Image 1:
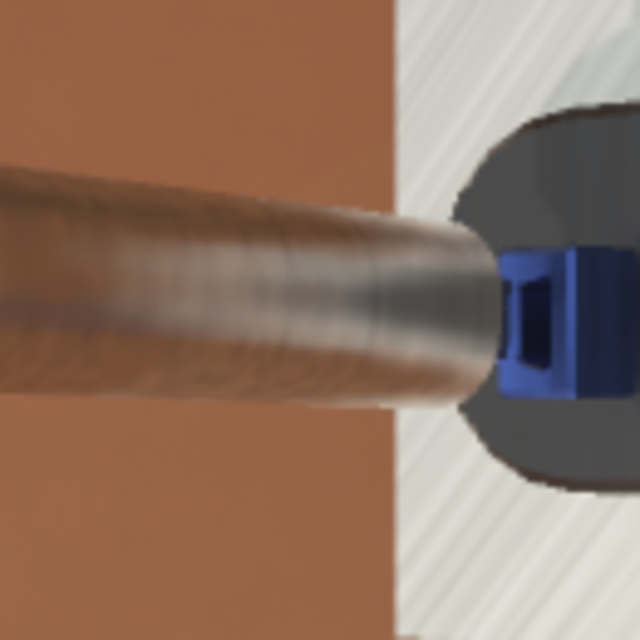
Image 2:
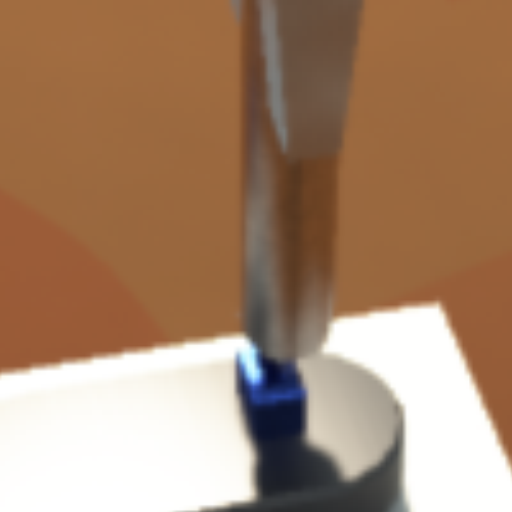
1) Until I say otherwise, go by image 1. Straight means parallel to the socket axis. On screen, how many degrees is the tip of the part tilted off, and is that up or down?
2°, down
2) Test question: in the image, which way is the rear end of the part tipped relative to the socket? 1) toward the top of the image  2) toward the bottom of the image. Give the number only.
1
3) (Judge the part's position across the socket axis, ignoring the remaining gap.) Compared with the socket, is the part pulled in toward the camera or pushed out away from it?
Pushed out
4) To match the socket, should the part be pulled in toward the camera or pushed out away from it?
Pulled in
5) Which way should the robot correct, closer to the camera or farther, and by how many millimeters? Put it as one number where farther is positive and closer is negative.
-1.4 mm
